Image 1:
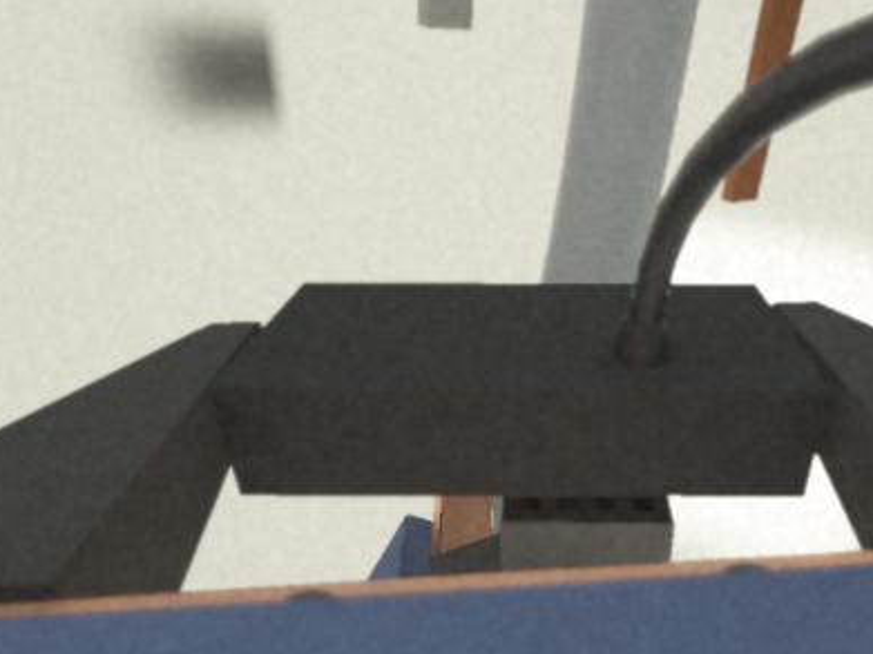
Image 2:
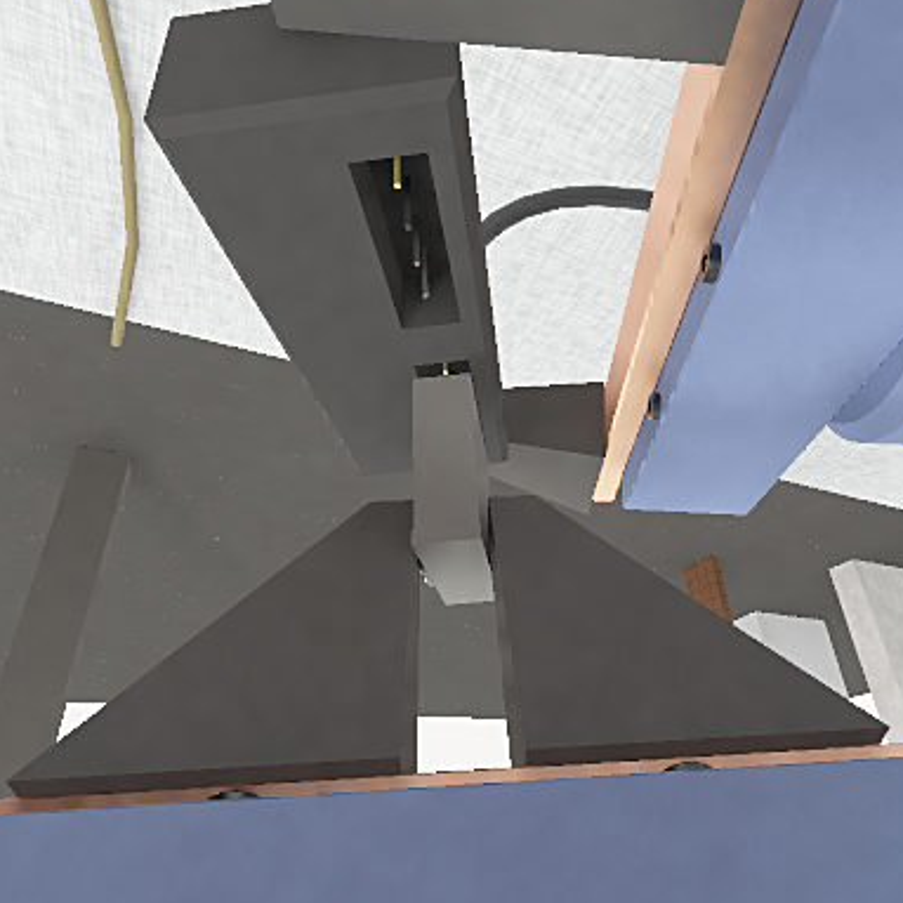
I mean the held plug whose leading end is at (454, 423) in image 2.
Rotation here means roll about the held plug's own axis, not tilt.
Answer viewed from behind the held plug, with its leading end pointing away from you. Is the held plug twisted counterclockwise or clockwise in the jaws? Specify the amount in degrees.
counterclockwise, 7°
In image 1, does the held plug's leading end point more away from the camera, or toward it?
toward
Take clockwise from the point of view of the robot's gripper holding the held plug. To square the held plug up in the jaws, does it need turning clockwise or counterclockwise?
clockwise
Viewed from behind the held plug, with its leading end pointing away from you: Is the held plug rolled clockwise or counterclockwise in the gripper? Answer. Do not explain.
counterclockwise
